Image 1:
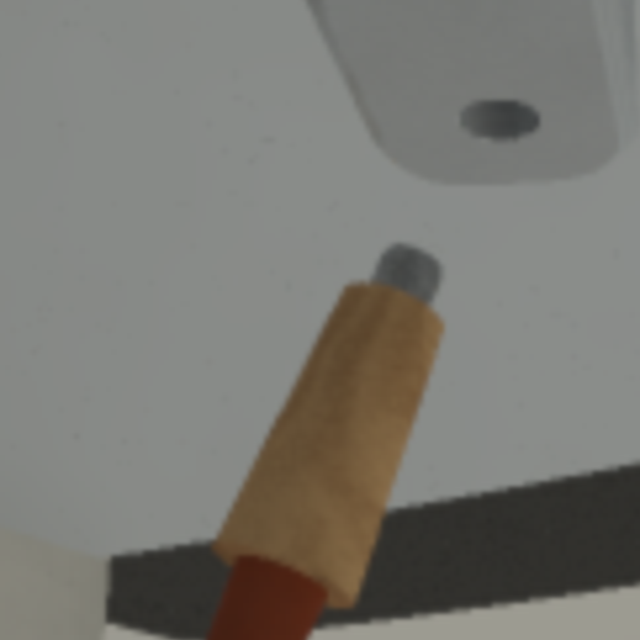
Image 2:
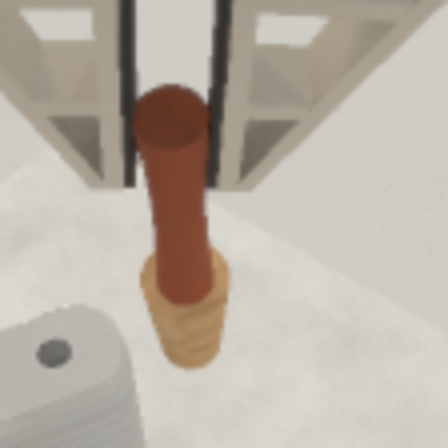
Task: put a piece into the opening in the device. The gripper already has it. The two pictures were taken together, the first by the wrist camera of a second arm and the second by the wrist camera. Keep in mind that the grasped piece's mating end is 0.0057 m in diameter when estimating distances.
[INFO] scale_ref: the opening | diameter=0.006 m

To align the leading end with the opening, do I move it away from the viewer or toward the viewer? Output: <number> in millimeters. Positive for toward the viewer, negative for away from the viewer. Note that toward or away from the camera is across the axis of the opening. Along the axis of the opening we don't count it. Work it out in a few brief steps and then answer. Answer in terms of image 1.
Image 1: leading end at (414, 260), opening at (499, 120)
Image 2: leading end at (191, 352), opening at (54, 353)
Let g be the gap along the axis, d the offset away from image 1's camera, and s the offset to the right in image 1
s ≈ -6.5 mm
In image 1 it looks 12.3 mm out along the axis: 0.86 g + 0.51 d + 0.02 s = 12.3
In image 2 it looks 21.6 mm across the axis (right is positive): 1.0 d + 0.07 s = 21.6
Solving: g = 1.4 mm, d = 22.1 mm
Answer: 22.1
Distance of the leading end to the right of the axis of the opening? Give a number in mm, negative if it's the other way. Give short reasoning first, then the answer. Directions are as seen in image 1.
Leading end at (414, 260), opening at (499, 120)
Gap along the axis ≈ 1.5 mm
Pushed straight in, it lands at (415, 245)
Its miss has a component of 79.9 px to the left
Scale that way ≈ 12.24 px/mm
Offset = 79.9 / 12.24 = 6.5 mm
Answer: -6.5
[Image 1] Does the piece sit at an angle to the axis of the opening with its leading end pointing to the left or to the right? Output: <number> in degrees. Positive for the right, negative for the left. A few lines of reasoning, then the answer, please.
Leading end at (414, 260)
30 mm back along its center line: (284, 570)
If it were straight, that would be at (402, 596)
The difference has a component of 117.3 px to the left
At about 12.39 px/mm, that's 117.3 / 12.39 = 9.5 mm
Its rear end leans asin(9.5 / 30) = 18° that way, so its leading end points to the right
Answer: 18
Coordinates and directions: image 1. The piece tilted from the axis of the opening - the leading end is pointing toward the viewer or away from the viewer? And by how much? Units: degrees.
2° away
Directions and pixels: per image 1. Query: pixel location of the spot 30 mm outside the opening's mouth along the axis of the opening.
(493, 508)
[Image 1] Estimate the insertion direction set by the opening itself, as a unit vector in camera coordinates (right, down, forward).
[0.02, -0.89, 0.45]
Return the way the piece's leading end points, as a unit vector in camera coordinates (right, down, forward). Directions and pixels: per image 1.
[0.33, -0.82, 0.46]
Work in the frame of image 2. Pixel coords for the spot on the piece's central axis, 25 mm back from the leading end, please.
(186, 294)
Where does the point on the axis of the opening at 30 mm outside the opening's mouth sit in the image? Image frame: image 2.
(23, 227)
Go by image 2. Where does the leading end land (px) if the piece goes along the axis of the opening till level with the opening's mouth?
(192, 358)
